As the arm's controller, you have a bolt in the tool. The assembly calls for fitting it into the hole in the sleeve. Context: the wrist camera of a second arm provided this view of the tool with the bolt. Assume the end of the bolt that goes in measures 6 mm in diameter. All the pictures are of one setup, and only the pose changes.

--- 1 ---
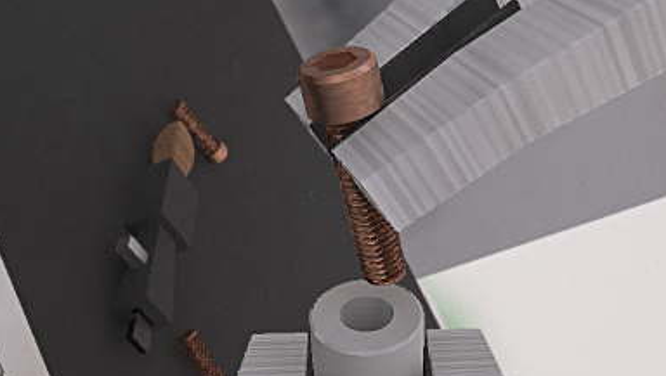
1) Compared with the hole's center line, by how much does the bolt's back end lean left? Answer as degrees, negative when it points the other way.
10
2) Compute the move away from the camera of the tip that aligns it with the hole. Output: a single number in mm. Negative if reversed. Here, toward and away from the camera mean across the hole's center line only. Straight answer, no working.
-3.3
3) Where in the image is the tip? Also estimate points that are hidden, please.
[384, 273]
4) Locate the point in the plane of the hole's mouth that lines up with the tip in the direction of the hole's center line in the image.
[385, 297]
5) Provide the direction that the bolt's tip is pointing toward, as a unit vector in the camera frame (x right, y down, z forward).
[0.19, 0.82, 0.54]

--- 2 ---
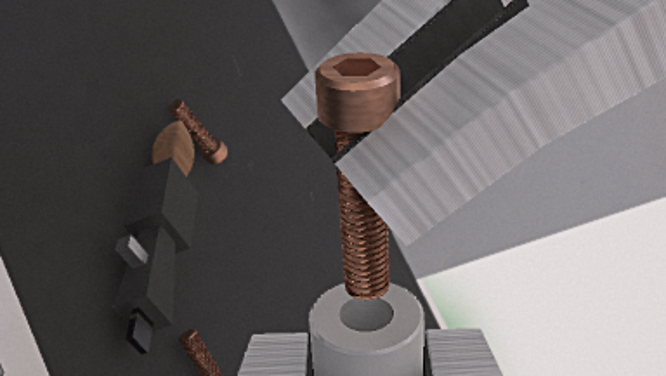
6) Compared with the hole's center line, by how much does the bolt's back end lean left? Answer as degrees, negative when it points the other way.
1
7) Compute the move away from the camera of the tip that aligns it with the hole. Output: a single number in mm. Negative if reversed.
-0.1
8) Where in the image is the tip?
[367, 286]
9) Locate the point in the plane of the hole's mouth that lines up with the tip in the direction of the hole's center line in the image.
[367, 312]
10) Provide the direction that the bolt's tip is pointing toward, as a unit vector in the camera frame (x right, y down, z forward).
[0.04, 0.83, 0.56]

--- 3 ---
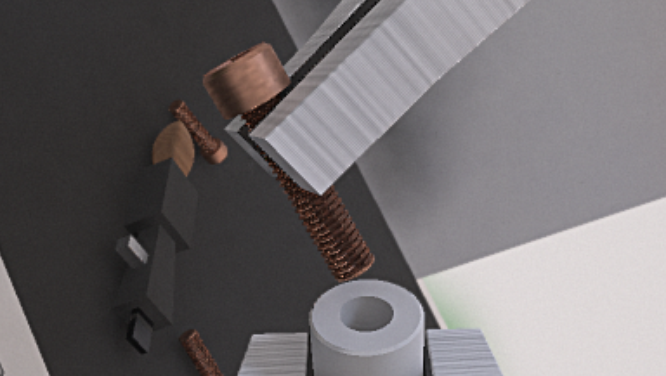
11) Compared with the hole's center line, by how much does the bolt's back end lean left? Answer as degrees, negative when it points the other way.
26
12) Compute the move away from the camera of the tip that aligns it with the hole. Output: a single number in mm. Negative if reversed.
-1.6
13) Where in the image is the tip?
[355, 269]
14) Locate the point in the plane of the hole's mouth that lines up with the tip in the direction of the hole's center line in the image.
[356, 306]
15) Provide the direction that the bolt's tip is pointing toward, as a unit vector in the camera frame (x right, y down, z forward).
[0.47, 0.83, 0.30]
